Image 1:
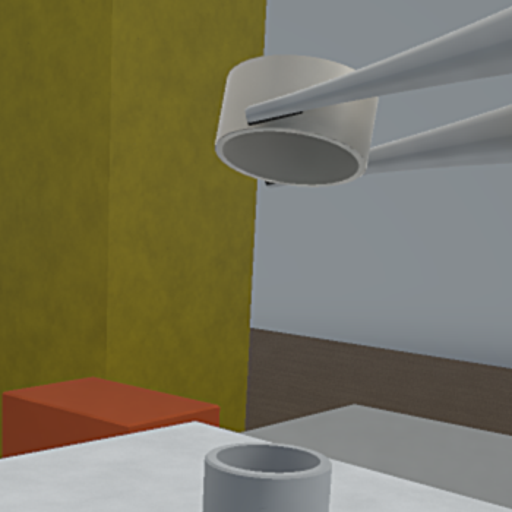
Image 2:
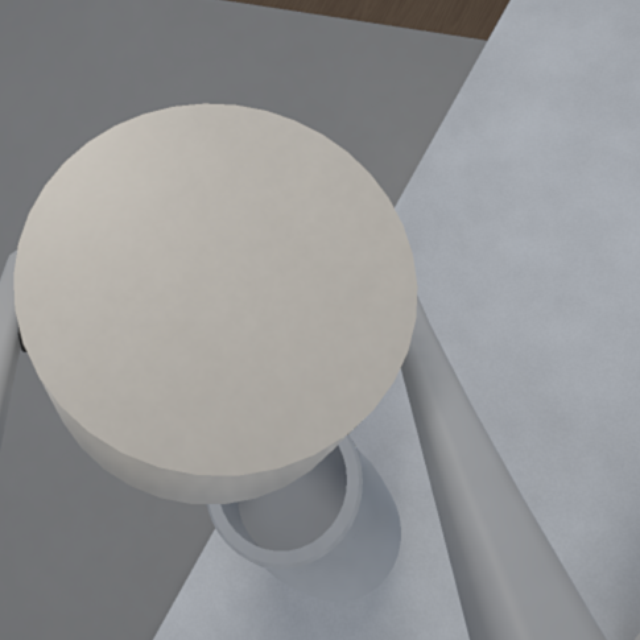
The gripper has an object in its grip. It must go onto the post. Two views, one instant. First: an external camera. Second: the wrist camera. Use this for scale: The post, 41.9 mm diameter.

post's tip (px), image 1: (268, 458)
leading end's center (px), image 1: (289, 159)
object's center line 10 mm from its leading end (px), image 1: (295, 129)
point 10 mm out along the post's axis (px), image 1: (269, 428)
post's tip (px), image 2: (280, 478)
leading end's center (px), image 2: (209, 330)
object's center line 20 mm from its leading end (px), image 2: (217, 275)
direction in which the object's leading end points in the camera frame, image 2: [-0.08, 0.49, 0.87]
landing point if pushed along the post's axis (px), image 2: (327, 473)
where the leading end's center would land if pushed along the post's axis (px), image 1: (272, 448)

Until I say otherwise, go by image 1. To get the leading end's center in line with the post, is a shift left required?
yes

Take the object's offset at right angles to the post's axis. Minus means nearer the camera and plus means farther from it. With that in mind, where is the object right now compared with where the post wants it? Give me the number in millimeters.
+12.2 mm

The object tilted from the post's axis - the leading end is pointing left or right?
left

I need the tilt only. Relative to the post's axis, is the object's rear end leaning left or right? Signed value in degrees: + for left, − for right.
-6

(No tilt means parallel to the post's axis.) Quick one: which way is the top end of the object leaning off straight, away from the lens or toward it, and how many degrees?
Away from the lens, 21°

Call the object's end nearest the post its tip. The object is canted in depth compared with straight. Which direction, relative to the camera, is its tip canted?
Toward the camera
